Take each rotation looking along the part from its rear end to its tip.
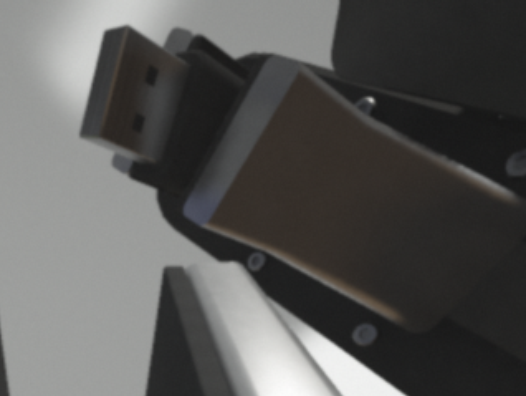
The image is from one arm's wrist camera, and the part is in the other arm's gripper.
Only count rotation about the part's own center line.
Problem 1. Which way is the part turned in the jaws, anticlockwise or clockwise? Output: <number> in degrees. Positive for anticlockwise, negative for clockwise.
-16
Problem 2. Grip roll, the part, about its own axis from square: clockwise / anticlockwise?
Clockwise
